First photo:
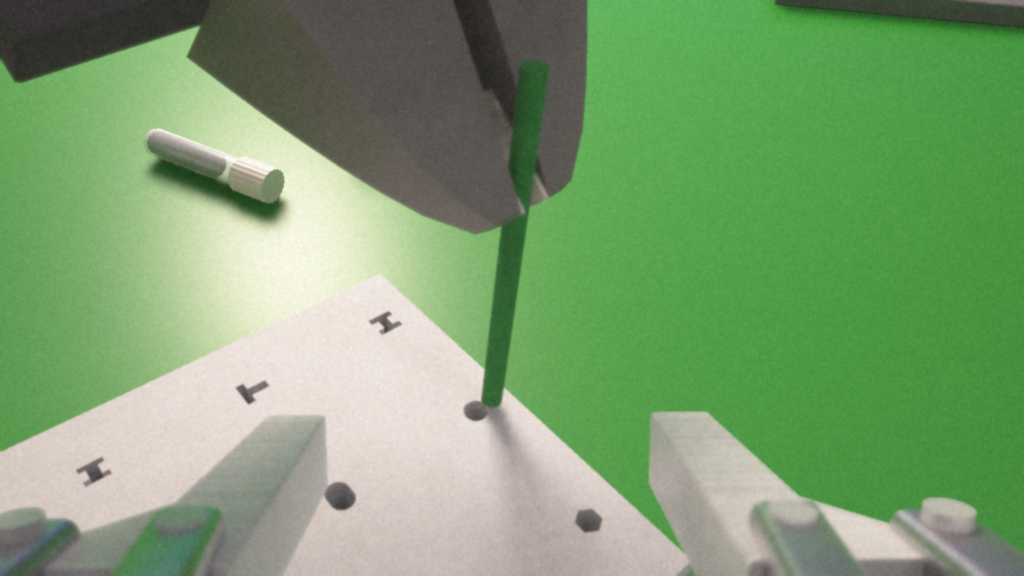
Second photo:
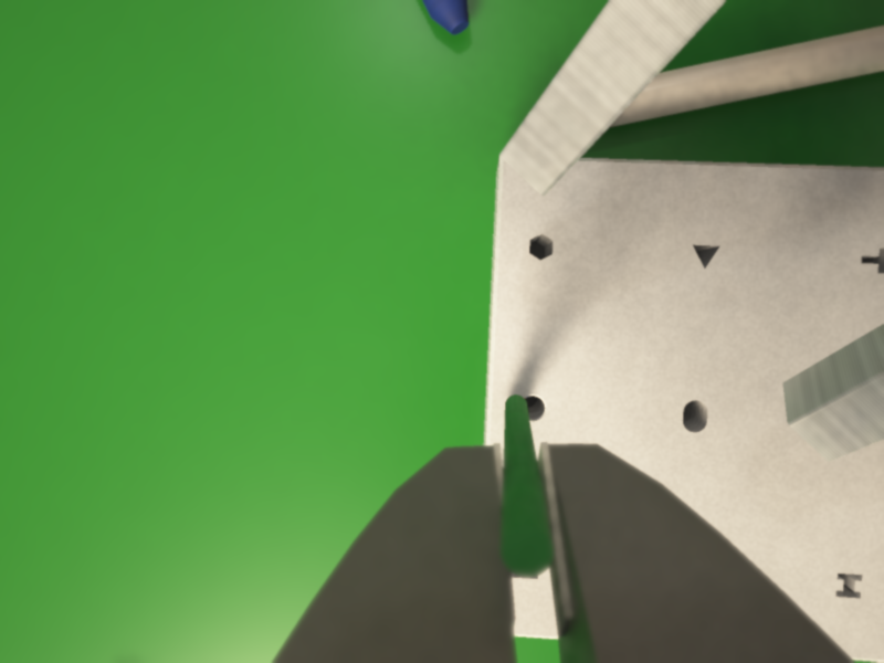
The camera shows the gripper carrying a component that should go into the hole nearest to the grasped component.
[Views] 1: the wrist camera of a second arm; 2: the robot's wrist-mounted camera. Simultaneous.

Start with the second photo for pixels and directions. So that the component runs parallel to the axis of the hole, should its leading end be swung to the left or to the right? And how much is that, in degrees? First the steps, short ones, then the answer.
Leading end at (515, 405)
50 mm back along its center line: (521, 482)
If it were straight, that would be at (547, 483)
The difference has a component of 25.2 px to the left
At about 9.29 px/mm, that's 25.2 / 9.29 = 2.7 mm
Its back end leans asin(2.7 / 50) = 3° that way, so its leading end points to the right
So: Left, 3°
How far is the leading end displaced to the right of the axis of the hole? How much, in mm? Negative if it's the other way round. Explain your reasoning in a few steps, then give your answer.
Leading end at (515, 405), hole at (532, 407)
Gap along the axis ≈ 1.4 mm
Pushed straight in, it lands at (515, 404)
Its miss has a component of 17.6 px to the left
Scale that way ≈ 5.26 px/mm
Offset = 17.6 / 5.26 = 3.3 mm
So: -3.3
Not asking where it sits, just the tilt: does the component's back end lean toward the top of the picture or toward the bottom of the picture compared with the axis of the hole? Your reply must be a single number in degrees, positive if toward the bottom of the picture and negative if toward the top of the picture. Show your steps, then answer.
Leading end at (515, 405)
50 mm back along its center line: (521, 482)
If it were straight, that would be at (547, 483)
The difference has a component of 0.6 px toward the bottom of the picture
At about 9.11 px/mm, that's 0.6 / 9.11 = 0.1 mm
Its back end leans asin(0.1 / 50) = 0° that way
So: 0
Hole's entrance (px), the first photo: (476, 411)
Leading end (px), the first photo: (491, 399)
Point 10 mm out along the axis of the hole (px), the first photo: (478, 376)
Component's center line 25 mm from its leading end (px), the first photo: (504, 302)
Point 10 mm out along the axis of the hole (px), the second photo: (538, 417)
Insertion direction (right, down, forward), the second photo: [0.05, -0.05, 1.00]
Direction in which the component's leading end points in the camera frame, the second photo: [0.11, -0.05, 0.99]
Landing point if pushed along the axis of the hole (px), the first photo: (491, 404)
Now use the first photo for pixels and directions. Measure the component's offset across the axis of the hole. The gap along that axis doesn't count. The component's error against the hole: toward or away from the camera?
Away
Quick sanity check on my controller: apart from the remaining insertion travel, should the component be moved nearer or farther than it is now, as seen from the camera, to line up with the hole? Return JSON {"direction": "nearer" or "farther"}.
{"direction": "nearer"}
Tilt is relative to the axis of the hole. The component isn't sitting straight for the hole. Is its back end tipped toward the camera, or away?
Away
